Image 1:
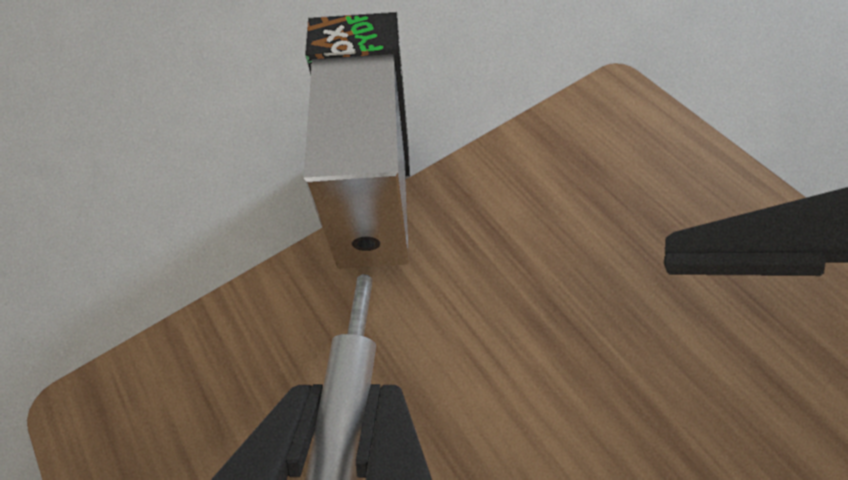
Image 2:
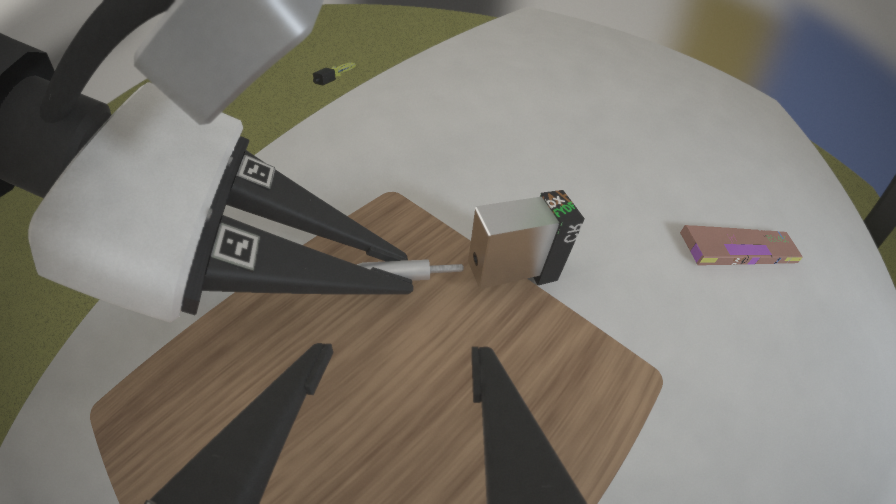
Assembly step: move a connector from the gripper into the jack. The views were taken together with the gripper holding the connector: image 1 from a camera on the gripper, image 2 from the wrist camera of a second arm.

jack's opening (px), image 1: (366, 243)
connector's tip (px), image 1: (365, 277)
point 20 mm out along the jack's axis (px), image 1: (366, 318)
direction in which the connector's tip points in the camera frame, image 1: [0.09, -0.83, 0.54]
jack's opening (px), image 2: (475, 259)
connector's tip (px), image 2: (462, 267)
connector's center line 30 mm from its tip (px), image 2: (405, 270)
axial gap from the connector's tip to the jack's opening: 6 mm
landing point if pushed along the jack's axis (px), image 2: (473, 265)
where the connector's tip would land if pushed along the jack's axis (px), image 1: (365, 256)
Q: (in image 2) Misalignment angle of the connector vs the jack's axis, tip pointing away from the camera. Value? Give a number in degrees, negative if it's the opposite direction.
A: -2.7
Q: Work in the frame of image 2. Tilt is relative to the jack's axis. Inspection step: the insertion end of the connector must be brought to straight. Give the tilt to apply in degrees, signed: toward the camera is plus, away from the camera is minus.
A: -2.7°
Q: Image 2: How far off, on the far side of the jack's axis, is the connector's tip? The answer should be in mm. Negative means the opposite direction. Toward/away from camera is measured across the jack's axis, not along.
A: 6
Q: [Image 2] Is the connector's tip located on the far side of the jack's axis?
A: yes
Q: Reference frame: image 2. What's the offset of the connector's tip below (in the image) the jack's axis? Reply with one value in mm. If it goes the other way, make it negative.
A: 3
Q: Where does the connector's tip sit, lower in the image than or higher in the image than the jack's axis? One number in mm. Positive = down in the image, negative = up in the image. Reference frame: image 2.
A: 3
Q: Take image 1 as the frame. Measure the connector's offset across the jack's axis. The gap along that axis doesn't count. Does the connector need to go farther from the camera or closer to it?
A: Closer to the camera, by 7 mm.
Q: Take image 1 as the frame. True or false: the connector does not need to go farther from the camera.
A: True
